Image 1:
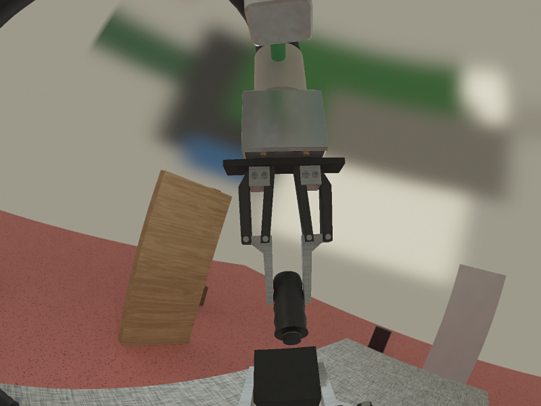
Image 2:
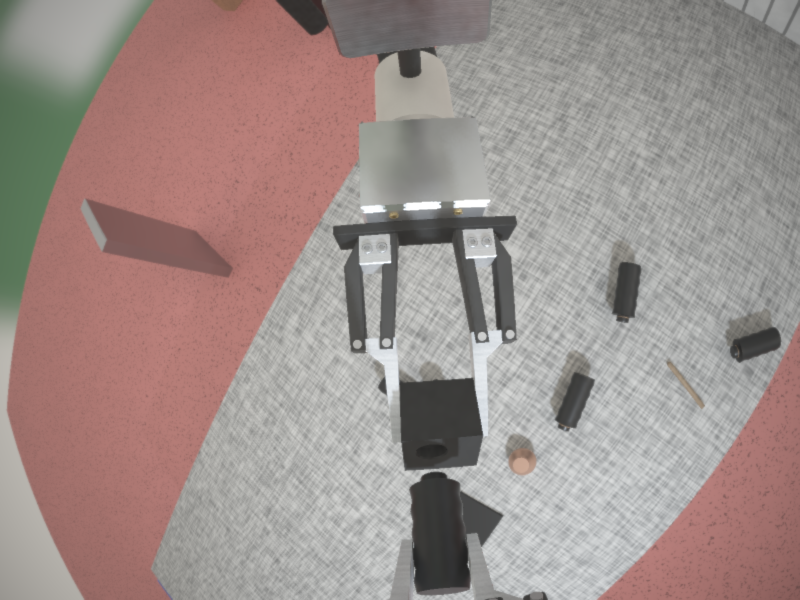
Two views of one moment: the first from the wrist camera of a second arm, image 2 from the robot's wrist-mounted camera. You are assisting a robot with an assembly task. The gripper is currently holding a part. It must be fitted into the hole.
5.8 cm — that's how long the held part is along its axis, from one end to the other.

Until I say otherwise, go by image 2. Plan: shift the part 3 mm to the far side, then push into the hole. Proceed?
Not yet. That move goes the wrong way. Shift the part 3 mm to the near side. Then push it straight in.
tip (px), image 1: x=291, y=341
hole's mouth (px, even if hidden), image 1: x=293, y=355
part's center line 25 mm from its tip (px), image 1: x=289, y=312
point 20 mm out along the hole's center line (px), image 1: x=291, y=330
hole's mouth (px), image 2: x=431, y=452
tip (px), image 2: x=433, y=476
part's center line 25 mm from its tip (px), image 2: x=438, y=524
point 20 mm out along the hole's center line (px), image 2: x=434, y=488
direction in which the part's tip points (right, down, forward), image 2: [-0.03, -0.65, 0.76]
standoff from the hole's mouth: 12 mm
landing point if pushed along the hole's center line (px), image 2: x=432, y=455
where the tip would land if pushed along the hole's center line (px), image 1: x=293, y=357
